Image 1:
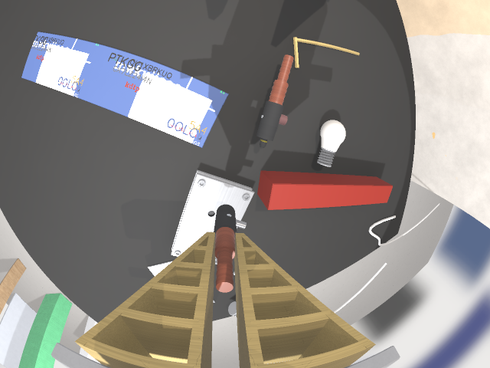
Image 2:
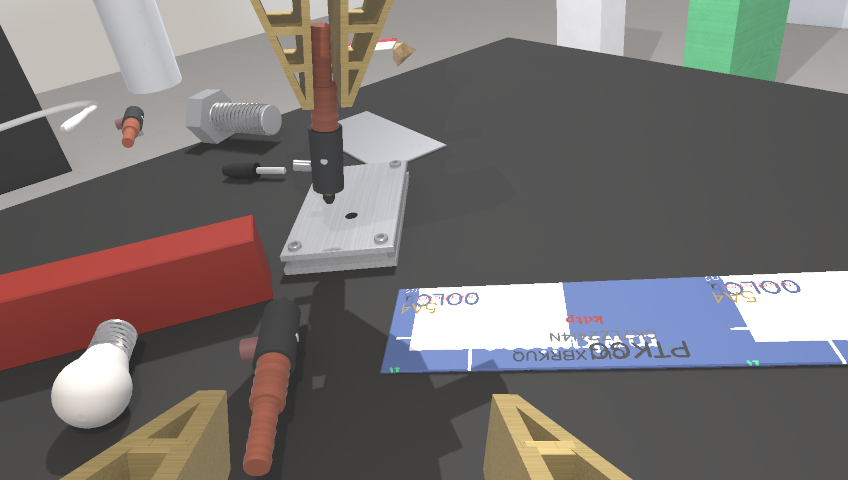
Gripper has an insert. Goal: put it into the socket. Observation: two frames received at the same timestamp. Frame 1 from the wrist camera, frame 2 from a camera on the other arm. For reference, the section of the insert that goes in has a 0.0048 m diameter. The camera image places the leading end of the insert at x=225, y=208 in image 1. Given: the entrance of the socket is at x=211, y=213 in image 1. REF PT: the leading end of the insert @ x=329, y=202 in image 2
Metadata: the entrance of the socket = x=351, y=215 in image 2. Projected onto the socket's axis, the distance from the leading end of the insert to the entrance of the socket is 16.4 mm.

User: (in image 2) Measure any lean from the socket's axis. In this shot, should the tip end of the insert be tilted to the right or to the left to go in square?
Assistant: It should be tilted to the right.
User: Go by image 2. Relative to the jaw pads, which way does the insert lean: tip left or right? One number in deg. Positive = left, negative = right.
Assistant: 0
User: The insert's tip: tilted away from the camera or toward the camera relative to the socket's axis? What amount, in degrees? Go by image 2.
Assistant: away, 2 degrees
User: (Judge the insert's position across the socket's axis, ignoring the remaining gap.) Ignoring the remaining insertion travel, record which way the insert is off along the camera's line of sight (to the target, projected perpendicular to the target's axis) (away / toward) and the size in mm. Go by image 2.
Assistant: Toward, 15 mm
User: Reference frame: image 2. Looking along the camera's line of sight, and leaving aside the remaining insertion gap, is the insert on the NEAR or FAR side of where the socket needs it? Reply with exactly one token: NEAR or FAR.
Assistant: NEAR
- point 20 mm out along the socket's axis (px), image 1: x=213, y=228
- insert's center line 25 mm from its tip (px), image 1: x=225, y=227
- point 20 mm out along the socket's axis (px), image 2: x=342, y=176
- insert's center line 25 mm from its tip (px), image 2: x=326, y=146
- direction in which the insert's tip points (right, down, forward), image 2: [-0.04, 0.84, 0.54]
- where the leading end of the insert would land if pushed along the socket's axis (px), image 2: x=337, y=235
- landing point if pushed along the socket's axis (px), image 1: x=222, y=197
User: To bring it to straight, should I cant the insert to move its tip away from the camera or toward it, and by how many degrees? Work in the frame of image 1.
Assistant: Tip toward the camera, 5°
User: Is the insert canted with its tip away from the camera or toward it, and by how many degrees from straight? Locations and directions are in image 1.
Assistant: Tip away from the camera, 5°
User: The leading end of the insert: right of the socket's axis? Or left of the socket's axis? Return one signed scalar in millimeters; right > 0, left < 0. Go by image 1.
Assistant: 12
